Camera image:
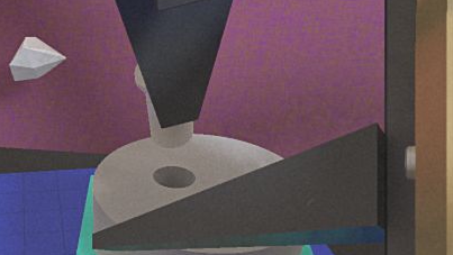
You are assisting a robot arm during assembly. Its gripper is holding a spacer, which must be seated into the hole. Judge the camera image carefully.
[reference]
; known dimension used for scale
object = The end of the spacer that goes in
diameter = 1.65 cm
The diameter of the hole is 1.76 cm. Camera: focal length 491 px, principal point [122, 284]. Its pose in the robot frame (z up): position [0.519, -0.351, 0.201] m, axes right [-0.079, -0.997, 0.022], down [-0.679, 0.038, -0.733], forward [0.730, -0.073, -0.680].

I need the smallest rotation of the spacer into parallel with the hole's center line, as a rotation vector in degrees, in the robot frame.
[11, 17, 0]

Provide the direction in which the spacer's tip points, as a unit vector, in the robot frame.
[0.28, -0.19, -0.94]

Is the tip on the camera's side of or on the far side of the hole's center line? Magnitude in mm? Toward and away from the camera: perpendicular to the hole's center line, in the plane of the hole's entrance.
far side, 1.7 mm

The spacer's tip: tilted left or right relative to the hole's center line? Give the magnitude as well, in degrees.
right, 7.5°

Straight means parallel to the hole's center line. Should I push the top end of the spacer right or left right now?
Right

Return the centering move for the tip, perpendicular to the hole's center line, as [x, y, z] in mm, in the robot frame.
[-2.2, -2.2, 0.0]

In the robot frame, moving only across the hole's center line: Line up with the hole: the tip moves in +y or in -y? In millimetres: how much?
-y, 2.2 mm

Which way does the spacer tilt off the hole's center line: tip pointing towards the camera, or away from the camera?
away

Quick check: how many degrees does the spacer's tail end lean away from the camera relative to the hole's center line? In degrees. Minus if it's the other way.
-18.7
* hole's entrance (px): [174, 176]
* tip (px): [172, 132]
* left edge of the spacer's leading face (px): [151, 133]
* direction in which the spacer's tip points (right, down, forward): [0.15, 0.49, 0.86]
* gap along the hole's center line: 18.4 mm
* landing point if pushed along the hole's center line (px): [168, 174]
